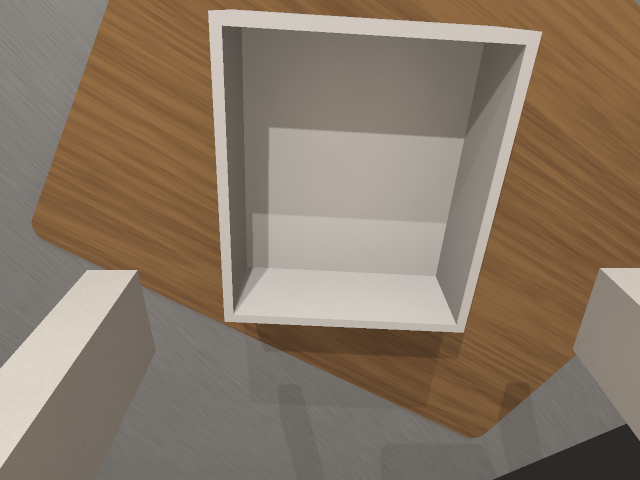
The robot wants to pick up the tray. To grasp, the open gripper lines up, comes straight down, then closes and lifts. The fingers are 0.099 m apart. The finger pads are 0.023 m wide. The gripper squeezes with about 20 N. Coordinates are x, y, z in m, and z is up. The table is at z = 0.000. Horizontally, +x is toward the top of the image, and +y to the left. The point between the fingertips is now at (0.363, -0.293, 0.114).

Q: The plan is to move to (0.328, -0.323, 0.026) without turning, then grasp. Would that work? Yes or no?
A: Yes
